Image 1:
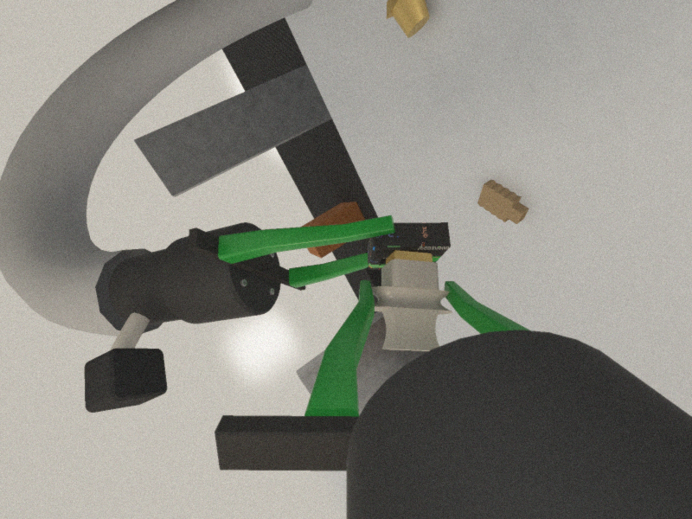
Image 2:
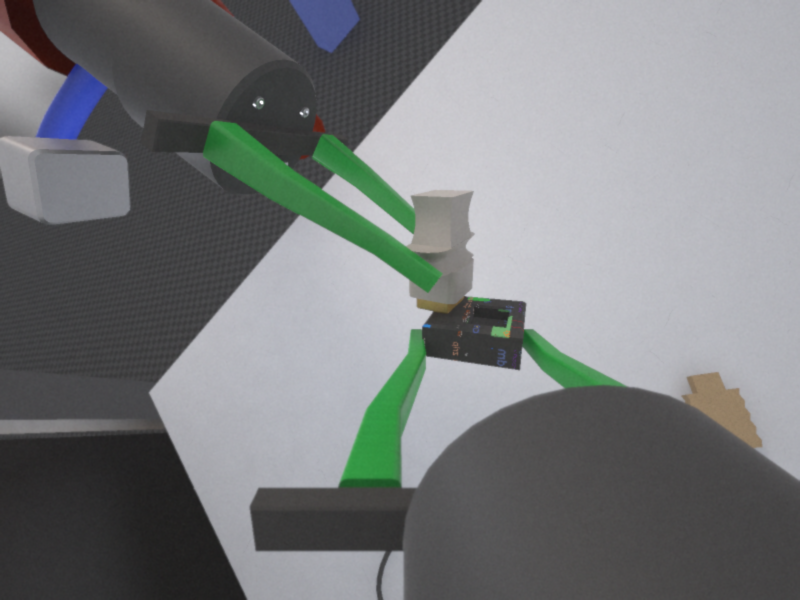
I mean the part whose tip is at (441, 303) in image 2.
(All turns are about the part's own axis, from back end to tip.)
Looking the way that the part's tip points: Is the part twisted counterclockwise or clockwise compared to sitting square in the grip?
Clockwise
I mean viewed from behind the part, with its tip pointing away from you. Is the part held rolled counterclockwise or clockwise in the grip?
Clockwise
